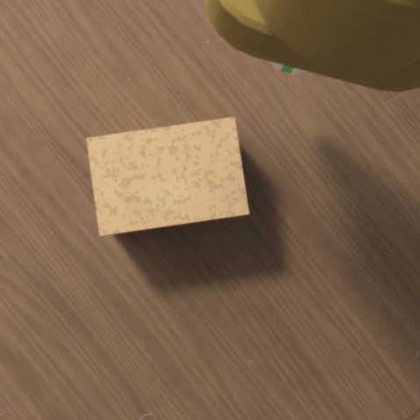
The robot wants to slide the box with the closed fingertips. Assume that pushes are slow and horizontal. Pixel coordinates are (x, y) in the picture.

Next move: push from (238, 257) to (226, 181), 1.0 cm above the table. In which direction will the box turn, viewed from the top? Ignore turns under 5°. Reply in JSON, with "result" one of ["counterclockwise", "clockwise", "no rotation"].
{"result": "counterclockwise"}
